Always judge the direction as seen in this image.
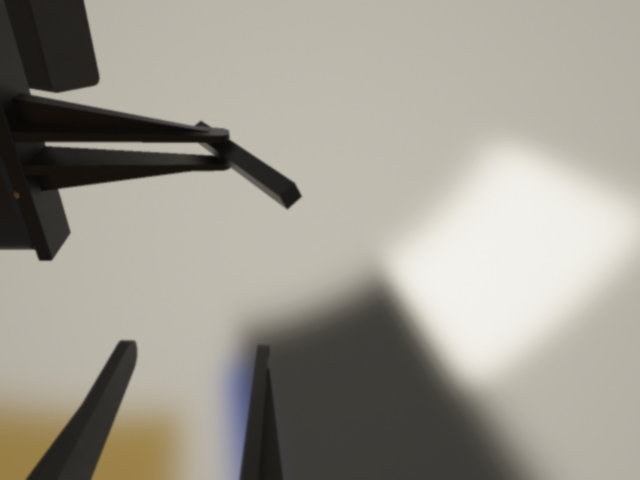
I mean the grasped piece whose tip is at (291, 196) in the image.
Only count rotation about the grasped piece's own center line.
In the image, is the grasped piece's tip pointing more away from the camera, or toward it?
Toward

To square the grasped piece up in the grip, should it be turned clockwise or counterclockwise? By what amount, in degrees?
Clockwise, 29 degrees
